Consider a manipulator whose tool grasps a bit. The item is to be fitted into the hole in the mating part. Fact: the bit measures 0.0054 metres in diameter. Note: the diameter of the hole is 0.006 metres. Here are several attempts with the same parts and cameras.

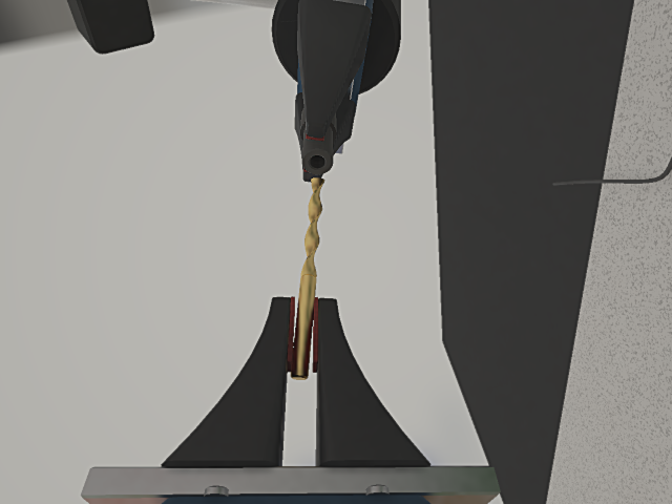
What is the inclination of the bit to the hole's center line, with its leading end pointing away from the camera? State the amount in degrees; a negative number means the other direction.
-14
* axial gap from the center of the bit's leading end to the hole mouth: 4 mm

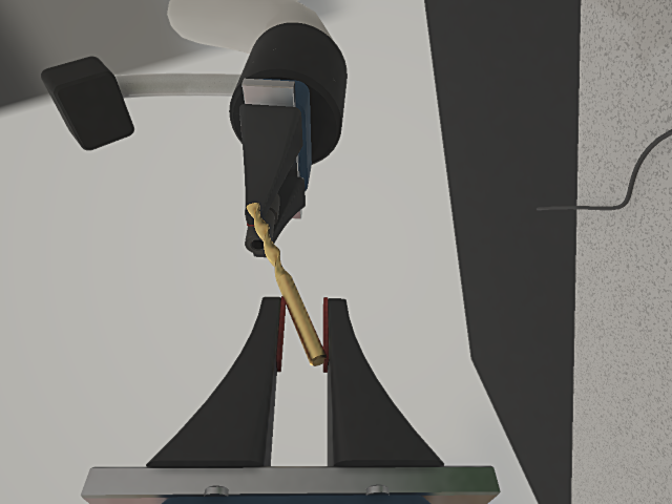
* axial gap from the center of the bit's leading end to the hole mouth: 2 mm
